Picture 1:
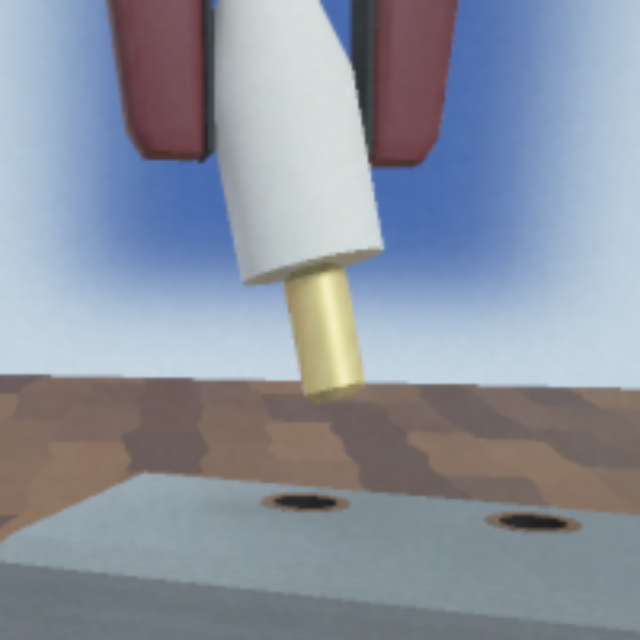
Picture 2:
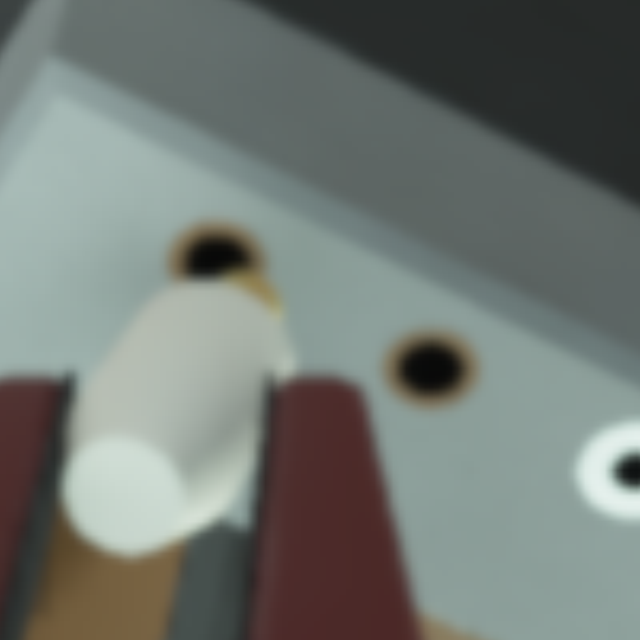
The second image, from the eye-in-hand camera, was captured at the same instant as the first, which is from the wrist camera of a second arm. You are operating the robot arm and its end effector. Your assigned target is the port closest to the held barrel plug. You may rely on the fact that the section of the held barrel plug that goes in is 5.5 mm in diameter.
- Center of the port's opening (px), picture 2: (217, 262)
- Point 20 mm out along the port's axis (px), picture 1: (317, 259)
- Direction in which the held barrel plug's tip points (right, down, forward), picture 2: [0.19, -0.22, 0.96]
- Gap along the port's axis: 8.6 mm
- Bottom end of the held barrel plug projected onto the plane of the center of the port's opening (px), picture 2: (255, 237)
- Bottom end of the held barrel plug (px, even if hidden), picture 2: (249, 301)
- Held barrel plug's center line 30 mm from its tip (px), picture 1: (267, 26)
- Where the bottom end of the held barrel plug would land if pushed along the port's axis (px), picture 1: (331, 496)
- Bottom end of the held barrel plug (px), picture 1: (336, 398)

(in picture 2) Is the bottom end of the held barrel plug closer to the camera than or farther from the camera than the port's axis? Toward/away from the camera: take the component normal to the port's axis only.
Closer

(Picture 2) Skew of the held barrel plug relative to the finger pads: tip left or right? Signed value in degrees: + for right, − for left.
11
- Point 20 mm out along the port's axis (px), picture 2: (198, 419)

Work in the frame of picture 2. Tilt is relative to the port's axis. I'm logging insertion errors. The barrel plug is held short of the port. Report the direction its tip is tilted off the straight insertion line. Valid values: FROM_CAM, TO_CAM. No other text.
FROM_CAM

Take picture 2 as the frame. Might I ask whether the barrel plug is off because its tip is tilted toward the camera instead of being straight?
No
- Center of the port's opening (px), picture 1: (305, 502)

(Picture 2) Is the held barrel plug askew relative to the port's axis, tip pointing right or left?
Right
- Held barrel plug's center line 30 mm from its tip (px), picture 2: (134, 480)
